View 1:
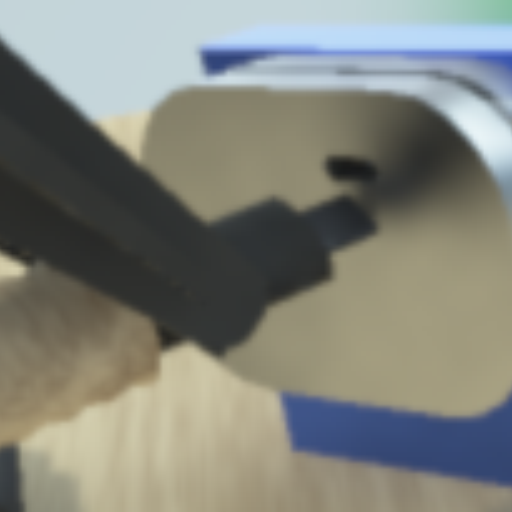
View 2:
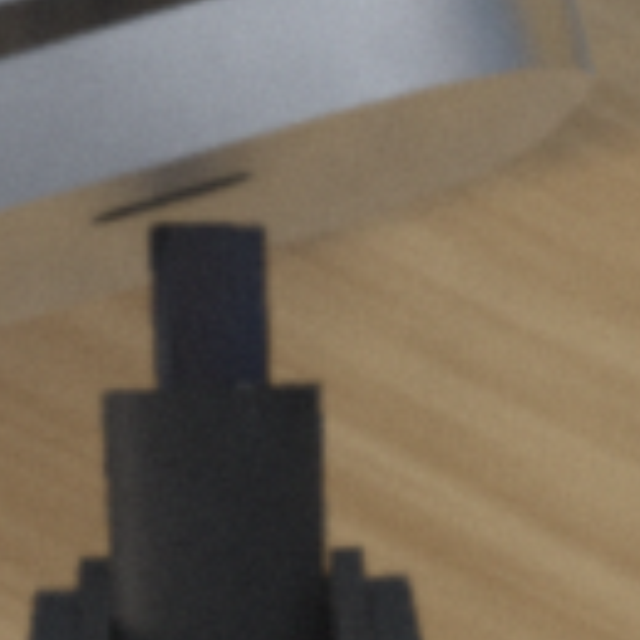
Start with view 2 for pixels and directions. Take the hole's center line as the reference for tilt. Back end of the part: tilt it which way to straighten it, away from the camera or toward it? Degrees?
Toward the camera, 3°
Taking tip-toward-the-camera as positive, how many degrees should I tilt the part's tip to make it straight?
-3 degrees
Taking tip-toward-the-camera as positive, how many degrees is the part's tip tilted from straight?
3 degrees
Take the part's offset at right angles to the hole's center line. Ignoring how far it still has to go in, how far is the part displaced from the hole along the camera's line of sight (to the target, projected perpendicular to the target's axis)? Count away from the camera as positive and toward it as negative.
+5.4 mm
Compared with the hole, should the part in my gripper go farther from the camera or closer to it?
It should go closer to the camera.
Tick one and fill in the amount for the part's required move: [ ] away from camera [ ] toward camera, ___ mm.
Toward camera, 5.4 mm
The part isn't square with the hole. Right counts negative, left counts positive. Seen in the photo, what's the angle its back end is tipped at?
14°
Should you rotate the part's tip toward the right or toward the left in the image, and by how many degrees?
Toward the left, 14°
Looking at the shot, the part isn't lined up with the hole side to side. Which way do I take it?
Left
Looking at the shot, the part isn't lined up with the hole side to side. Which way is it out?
Right
